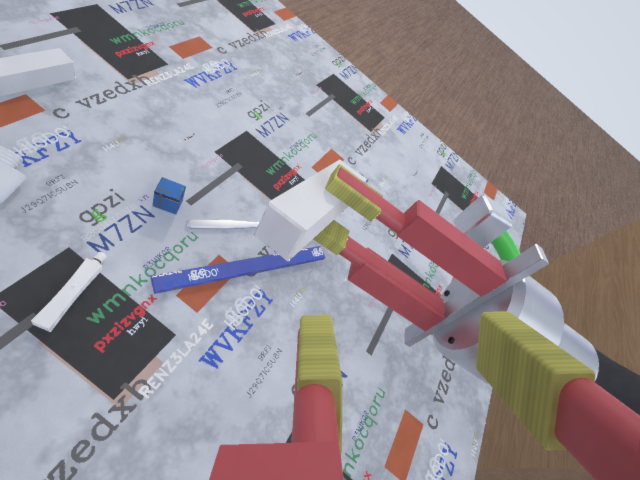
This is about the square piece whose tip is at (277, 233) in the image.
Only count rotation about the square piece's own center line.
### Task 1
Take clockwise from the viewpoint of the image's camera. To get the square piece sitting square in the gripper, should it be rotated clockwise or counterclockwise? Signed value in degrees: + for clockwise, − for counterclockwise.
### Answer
8
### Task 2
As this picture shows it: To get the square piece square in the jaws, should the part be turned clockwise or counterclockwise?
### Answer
clockwise
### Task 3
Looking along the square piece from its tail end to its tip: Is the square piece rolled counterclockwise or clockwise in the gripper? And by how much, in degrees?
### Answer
clockwise, 8 degrees
